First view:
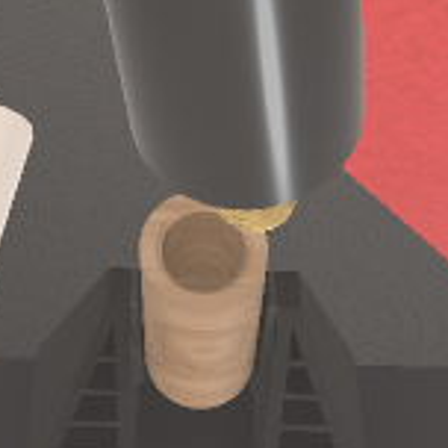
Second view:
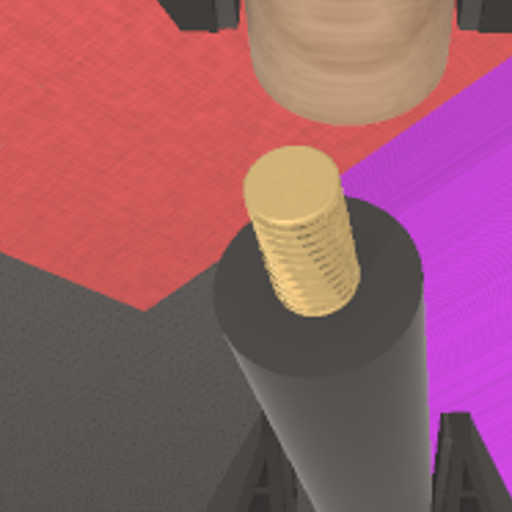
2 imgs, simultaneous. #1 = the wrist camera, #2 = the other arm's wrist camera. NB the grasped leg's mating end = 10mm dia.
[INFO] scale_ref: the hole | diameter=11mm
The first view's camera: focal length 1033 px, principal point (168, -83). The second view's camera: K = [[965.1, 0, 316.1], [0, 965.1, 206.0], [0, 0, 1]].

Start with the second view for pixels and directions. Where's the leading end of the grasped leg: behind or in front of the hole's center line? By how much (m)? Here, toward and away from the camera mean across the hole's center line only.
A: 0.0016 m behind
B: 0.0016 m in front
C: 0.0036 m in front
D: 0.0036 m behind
B
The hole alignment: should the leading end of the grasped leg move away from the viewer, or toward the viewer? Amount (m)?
0.0016 m away
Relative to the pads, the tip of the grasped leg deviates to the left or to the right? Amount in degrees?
6 deg left
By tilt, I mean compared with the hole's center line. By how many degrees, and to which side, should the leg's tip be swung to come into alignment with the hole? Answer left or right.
6 degrees, right
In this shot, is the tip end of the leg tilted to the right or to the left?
It's tilted to the left.
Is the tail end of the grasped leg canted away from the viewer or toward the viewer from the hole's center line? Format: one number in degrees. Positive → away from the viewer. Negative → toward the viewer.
-1
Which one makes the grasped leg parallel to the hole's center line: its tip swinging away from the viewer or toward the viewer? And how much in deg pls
1 deg toward
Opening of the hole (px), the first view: (203, 246)
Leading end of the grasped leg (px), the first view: (255, 194)
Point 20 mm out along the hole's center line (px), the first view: (206, 163)
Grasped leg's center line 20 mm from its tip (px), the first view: (244, 96)
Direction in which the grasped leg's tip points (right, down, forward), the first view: [0.12, 0.69, 0.71]
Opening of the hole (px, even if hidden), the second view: (349, 49)
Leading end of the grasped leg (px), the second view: (290, 181)
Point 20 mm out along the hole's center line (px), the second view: (349, 186)
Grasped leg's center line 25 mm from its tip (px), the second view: (323, 306)
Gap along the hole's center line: 0.0166 m
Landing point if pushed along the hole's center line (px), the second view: (280, 65)
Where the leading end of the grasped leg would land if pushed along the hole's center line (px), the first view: (248, 261)
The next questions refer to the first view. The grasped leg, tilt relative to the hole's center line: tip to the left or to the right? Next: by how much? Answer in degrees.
6 deg right
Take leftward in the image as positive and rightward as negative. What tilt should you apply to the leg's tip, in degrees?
6°
